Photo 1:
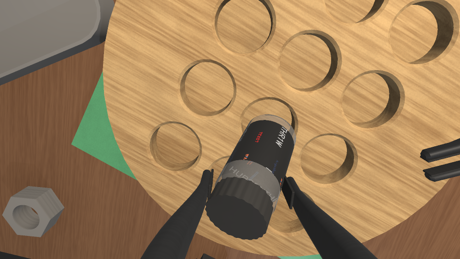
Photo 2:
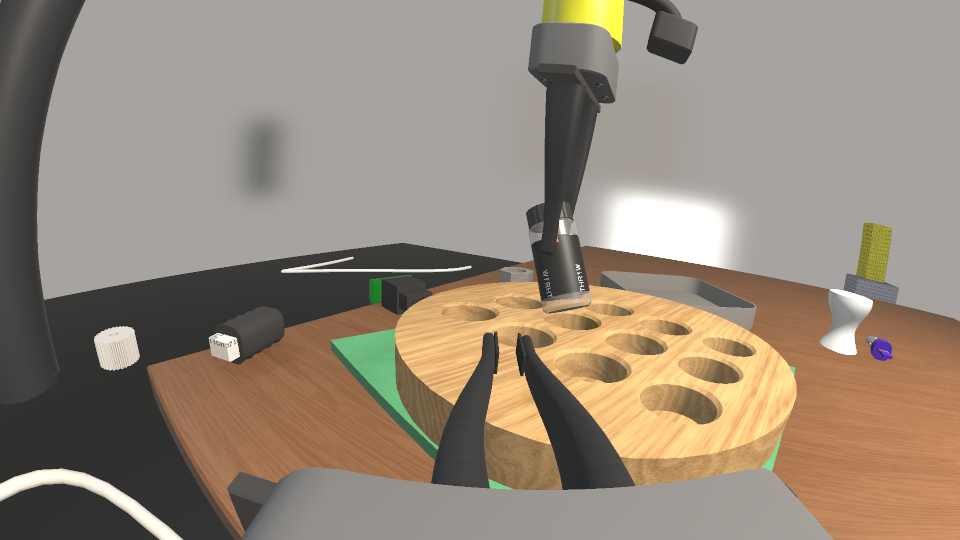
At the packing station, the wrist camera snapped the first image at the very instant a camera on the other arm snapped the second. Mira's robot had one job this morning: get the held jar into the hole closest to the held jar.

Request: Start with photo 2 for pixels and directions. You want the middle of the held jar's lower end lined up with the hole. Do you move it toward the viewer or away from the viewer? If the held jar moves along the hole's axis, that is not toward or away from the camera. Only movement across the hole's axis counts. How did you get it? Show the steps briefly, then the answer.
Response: Photo 2: leading end at [567, 309], hole at [571, 319]
Photo 1: leading end at [271, 134], hole at [268, 126]
Let g be the gap along the axis, d the offset away from photo 2's camera, and s the offset to the right in photo 2
s ≈ -3.5 mm
In photo 2 it looks 6.2 mm out along the axis: 0.95 g + 0.31 d = 6.2
In photo 1 it looks 0.9 mm across the axis (right is positive): -0.98 d + 0.19 s = 0.9
Solving: g = 7.0 mm, d = -1.6 mm
Answer: Away
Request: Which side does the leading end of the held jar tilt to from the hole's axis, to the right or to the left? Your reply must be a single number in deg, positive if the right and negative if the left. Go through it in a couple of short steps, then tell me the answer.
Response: Leading end at [567, 309]
30 mm back along its center line: [559, 266]
If it were straight, that would be at [573, 265]
The difference has a component of 13.8 px to the left
At about 1.48 px/mm, that's 13.8 / 1.48 = 9.3 mm
Its tail end leans asin(9.3 / 30) = 18° that way, so its leading end points to the right
Answer: 18
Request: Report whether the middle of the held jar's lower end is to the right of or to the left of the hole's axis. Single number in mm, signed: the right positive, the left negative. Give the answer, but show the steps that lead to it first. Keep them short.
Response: Leading end at [567, 309], hole at [571, 319]
Gap along the axis ≈ 7.0 mm
Pushed straight in, it lands at [566, 319]
Its miss has a component of 5.1 px to the left
Scale that way ≈ 1.46 px/mm
Offset = 5.1 / 1.46 = 3.5 mm
Answer: -3.5
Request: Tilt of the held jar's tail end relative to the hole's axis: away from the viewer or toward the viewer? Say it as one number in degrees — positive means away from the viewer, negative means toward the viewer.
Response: 20
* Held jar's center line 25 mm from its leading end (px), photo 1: [261, 157]
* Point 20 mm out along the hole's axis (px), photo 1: [270, 134]
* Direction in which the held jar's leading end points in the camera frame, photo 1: [0.36, -0.55, 0.75]
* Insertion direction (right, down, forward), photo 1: [0.07, -0.27, 0.96]
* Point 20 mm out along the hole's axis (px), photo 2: [575, 290]
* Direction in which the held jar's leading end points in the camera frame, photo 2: [0.15, 0.97, -0.19]
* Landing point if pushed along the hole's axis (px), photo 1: [270, 131]
